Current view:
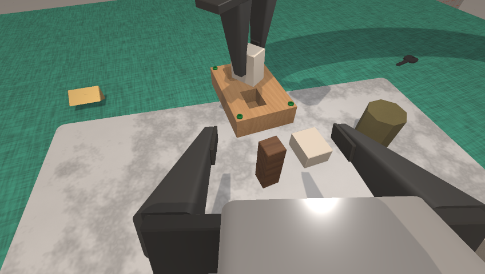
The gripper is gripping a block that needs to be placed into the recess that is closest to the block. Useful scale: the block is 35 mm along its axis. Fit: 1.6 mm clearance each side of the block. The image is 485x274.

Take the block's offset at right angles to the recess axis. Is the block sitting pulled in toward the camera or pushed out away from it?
Pulled in toward the camera, 3.2 mm.

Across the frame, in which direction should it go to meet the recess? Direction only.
right

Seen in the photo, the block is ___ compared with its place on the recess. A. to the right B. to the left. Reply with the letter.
B

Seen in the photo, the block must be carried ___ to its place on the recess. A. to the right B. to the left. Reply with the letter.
A

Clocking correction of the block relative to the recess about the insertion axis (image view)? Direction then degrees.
CW 33 deg

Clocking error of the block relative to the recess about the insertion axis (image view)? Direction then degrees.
CCW 33 deg

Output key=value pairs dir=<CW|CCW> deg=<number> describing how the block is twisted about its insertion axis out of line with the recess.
dir=CCW deg=33
